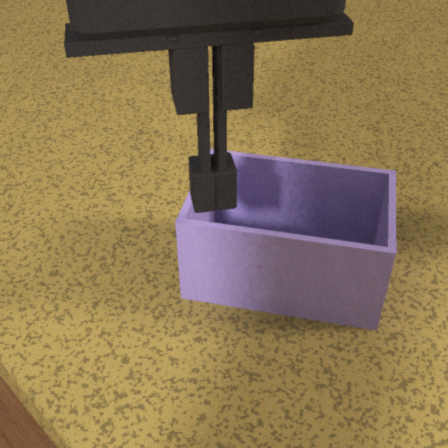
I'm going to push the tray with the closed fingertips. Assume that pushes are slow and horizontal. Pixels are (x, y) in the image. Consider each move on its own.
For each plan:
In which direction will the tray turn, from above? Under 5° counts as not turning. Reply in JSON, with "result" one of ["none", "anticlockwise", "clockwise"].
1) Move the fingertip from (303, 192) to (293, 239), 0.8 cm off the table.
{"result": "none"}
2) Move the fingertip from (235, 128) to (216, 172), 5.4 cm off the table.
{"result": "anticlockwise"}
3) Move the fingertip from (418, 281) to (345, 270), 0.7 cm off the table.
{"result": "none"}
